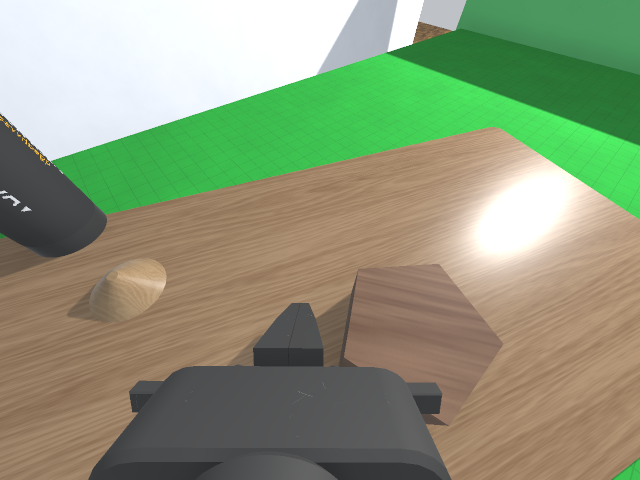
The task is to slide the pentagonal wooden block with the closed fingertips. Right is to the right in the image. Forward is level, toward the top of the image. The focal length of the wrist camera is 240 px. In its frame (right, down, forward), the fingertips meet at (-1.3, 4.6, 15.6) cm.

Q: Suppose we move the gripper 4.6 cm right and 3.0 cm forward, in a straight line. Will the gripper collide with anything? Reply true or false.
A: true

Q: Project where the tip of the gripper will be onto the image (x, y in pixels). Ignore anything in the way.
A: (365, 269)

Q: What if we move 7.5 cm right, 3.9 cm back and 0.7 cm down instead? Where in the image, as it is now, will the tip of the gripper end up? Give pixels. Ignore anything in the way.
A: (426, 380)

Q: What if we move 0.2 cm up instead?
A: (300, 309)

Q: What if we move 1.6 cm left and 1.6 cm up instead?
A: (272, 300)

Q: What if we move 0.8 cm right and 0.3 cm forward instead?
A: (313, 305)

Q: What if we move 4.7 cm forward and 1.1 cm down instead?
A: (303, 256)
